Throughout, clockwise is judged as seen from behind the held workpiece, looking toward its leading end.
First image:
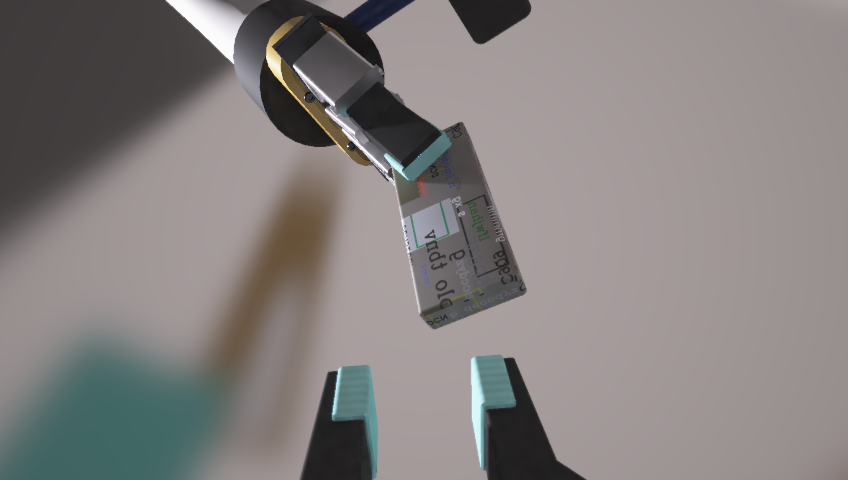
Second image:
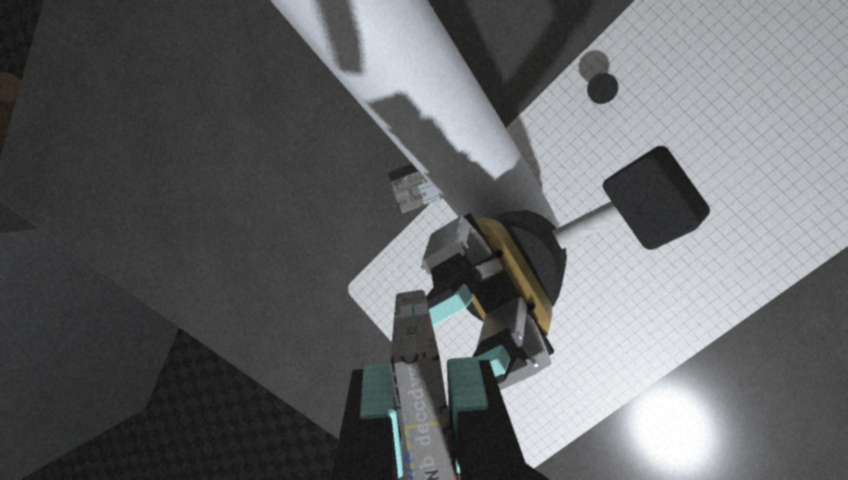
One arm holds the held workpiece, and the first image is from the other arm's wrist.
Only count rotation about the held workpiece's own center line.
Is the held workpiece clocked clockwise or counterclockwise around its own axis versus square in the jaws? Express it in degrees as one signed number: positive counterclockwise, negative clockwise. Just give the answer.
5
